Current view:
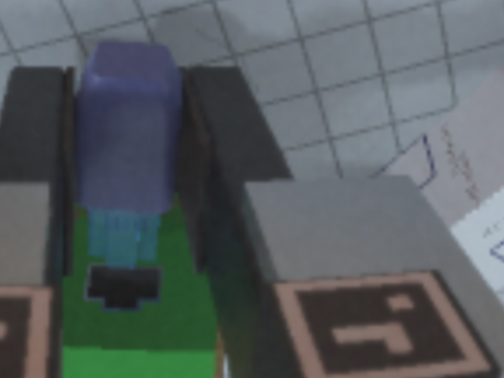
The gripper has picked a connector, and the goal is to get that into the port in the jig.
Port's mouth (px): (123, 283)
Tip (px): (123, 246)
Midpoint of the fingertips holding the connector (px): (125, 121)
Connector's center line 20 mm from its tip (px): (127, 161)
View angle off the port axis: 39°
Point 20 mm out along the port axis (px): (118, 207)
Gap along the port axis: 5.6 mm
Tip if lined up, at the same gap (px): (122, 263)
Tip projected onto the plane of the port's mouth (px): (125, 266)
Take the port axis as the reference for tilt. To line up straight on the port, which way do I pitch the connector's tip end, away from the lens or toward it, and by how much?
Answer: Away from the lens, 2°
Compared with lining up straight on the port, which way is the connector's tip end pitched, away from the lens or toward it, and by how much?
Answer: Toward the lens, 2°
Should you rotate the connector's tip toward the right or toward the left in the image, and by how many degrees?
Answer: Toward the right, 4°
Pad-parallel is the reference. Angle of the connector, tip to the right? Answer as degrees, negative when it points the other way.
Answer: 0
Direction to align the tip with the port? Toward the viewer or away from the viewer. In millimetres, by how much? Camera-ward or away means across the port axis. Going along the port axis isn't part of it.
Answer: 3.9 mm toward
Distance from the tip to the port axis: 4.0 mm
